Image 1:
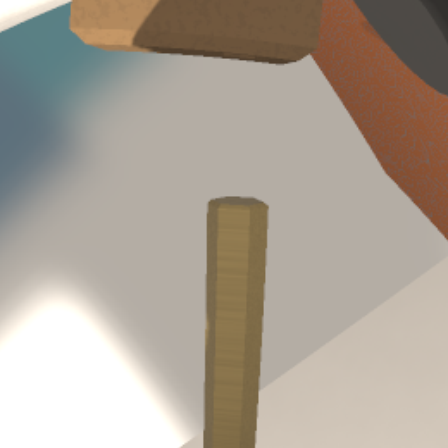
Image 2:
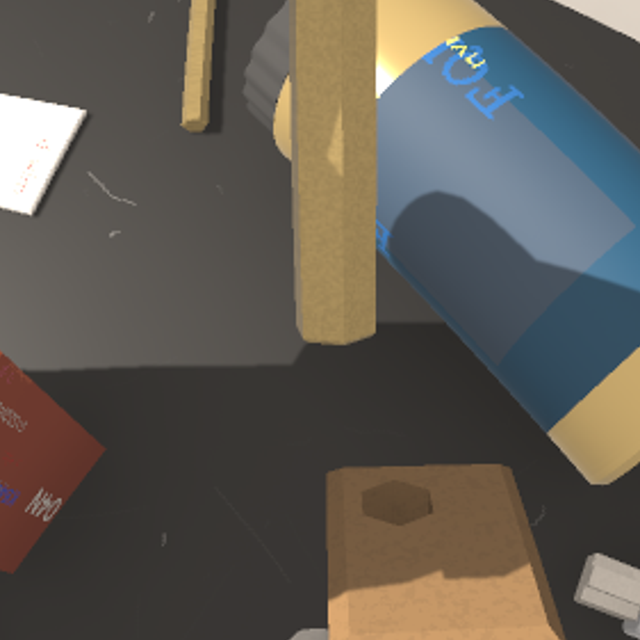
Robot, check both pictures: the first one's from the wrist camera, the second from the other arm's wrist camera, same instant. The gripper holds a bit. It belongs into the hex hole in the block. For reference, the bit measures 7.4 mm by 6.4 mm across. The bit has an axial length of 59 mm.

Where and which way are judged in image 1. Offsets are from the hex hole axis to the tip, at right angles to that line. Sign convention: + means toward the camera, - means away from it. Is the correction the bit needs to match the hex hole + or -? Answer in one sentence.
The correction is -.

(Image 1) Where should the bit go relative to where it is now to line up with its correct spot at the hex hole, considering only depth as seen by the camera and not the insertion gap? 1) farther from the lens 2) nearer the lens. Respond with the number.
1

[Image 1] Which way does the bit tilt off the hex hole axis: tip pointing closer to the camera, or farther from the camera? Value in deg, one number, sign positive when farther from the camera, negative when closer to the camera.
0

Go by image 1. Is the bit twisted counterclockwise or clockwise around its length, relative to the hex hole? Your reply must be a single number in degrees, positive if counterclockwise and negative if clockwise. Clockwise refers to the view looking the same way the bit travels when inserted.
11

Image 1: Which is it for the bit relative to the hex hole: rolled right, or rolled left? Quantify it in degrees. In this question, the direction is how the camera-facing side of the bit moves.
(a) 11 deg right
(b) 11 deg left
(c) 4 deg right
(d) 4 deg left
b
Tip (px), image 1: [237, 200]
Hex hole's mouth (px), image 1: [241, 56]
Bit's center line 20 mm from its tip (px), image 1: [232, 352]
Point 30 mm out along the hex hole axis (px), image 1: [217, 281]
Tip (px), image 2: [335, 333]
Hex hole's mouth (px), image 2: [396, 502]
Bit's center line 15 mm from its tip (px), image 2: [333, 165]
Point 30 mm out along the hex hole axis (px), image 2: [402, 201]
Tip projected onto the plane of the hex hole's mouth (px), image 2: [339, 497]
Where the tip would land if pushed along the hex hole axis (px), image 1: [253, 55]

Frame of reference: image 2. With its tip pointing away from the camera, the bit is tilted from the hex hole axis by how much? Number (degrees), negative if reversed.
-5

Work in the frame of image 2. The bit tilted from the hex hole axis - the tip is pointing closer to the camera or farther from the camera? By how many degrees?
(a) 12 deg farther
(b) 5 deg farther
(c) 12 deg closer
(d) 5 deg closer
d
